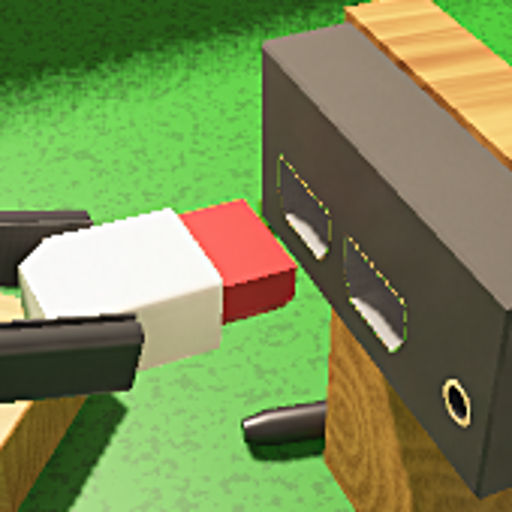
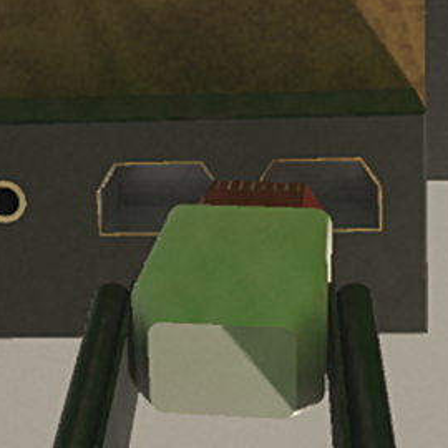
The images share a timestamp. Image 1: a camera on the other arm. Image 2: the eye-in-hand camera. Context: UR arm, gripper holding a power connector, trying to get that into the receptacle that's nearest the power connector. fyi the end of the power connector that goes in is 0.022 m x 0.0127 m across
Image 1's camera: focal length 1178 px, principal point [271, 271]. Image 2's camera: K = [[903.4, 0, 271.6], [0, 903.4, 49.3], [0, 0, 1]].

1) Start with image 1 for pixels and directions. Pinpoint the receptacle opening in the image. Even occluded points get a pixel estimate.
[302, 210]

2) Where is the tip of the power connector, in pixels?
[268, 257]

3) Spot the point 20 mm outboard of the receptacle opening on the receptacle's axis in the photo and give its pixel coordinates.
[209, 236]

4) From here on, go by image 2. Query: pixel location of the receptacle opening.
[317, 195]

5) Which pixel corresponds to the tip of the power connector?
[259, 216]

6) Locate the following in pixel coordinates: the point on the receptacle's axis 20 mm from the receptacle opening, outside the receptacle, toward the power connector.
[318, 236]

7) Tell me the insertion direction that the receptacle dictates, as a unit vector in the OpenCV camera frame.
[0.04, -0.17, 0.98]

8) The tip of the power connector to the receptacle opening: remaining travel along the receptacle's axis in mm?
12.1 mm

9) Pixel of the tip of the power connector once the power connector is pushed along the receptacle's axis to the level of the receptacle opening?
[263, 193]

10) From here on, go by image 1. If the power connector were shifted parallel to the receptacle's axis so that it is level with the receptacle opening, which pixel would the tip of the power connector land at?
[324, 241]

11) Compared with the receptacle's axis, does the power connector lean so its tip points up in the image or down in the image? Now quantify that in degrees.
1° down

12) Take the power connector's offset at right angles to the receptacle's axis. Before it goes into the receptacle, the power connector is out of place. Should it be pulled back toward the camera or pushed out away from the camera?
Pushed out

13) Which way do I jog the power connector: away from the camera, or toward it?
away

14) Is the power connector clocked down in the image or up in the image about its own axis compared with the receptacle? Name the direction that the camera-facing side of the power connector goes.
Down

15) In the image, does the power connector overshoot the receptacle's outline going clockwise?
Yes.

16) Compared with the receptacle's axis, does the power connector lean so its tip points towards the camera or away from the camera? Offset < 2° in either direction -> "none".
Away

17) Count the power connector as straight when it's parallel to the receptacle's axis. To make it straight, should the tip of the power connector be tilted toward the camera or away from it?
The tip should be tilted 4° toward the camera.
